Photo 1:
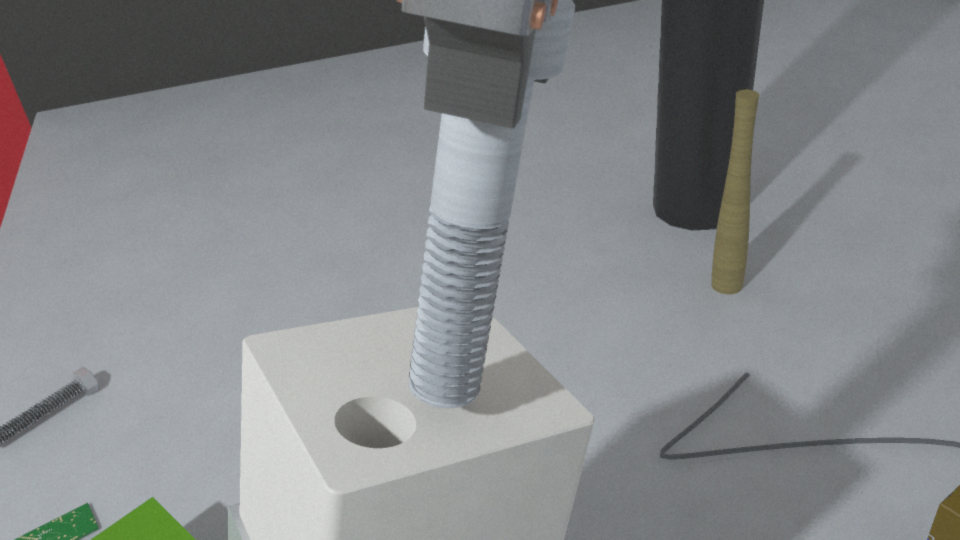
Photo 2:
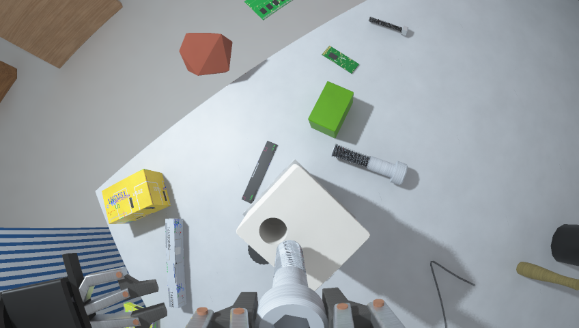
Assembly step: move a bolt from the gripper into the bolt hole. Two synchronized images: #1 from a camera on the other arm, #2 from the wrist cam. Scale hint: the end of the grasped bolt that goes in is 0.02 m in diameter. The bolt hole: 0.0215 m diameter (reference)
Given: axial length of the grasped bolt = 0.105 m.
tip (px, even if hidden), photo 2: (289, 251)
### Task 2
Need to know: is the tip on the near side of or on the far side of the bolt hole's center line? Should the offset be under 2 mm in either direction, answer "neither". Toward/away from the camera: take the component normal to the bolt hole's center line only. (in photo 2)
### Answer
far side
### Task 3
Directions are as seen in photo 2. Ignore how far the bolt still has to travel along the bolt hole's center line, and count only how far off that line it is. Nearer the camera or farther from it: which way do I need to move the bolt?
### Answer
Nearer the camera.
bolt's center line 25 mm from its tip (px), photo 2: (289, 263)
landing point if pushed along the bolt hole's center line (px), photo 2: (289, 248)
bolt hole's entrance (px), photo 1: (375, 421)
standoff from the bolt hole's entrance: 0.0078 m
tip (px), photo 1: (443, 387)
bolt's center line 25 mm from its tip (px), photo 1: (455, 308)
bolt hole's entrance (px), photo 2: (273, 231)
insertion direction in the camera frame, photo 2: [-0.02, -0.03, 1.00]
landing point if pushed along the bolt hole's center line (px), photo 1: (440, 410)
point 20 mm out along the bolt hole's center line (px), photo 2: (272, 238)
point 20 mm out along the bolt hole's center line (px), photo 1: (382, 358)
